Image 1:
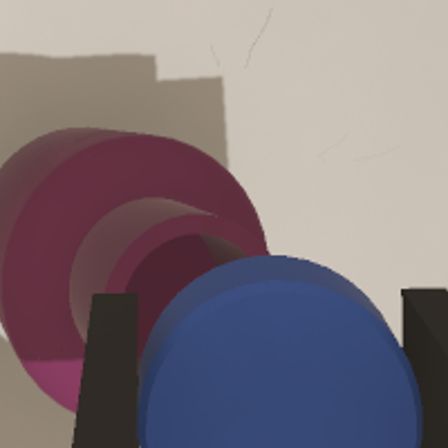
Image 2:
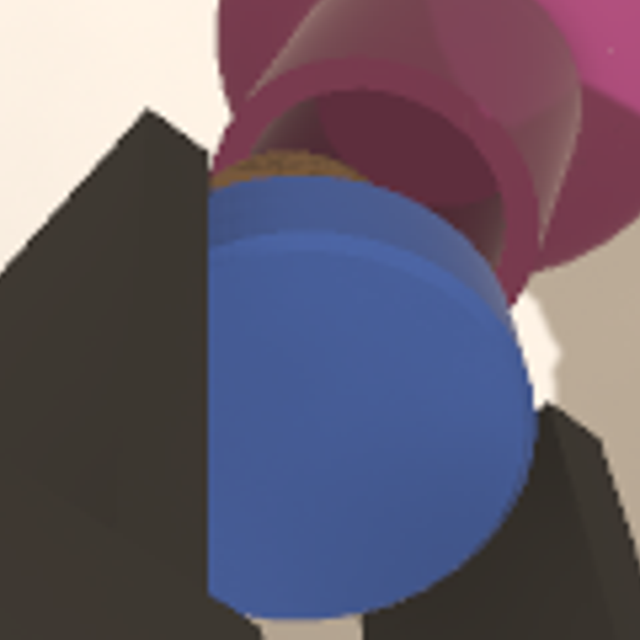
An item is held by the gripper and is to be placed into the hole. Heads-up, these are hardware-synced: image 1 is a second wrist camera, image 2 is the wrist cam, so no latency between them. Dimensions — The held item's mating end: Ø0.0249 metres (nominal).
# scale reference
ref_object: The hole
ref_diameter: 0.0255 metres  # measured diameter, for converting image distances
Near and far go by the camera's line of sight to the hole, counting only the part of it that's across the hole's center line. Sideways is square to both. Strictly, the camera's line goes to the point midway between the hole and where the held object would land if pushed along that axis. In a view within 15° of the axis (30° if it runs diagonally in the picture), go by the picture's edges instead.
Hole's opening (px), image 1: [196, 316]
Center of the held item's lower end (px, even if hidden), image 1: [254, 326]
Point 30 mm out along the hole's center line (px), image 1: [262, 362]
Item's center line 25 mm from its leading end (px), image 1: [277, 412]
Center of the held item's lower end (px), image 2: [287, 251]
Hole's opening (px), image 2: [370, 213]
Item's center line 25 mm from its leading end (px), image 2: [299, 416]
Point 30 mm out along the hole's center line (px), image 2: [283, 379]
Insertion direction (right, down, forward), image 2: [0.31, -0.39, 0.87]
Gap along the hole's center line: 13.9 mm
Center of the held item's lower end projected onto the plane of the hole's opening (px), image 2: [327, 183]
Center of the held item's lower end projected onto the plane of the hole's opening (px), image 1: [224, 308]
